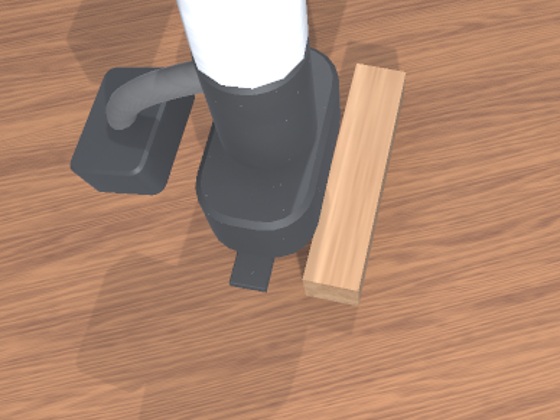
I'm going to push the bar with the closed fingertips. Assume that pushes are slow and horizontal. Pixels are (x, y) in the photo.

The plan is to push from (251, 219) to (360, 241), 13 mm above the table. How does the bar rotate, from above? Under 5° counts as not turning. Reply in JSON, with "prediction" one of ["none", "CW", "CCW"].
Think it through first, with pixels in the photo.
In the photo, it goes mostly right.
The center of mass is at (357, 180).
The push's line passes below the center of mass.
Pushing right, below the center of mass, turns it counterclockwise.
Answer: {"prediction": "CCW"}
